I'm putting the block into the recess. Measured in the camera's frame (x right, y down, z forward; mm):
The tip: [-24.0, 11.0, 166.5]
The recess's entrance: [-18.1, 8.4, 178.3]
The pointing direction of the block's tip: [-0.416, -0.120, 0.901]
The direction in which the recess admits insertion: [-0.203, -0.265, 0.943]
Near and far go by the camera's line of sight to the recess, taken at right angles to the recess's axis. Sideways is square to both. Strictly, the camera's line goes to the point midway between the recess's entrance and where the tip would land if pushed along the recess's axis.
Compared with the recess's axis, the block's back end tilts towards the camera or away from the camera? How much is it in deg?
4.5° towards

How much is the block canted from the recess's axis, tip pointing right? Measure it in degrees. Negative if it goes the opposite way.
-14.3

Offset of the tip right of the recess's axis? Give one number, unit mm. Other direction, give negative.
-7.8

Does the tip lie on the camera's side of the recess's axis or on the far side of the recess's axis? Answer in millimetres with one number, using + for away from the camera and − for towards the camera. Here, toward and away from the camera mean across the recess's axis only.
-2.5
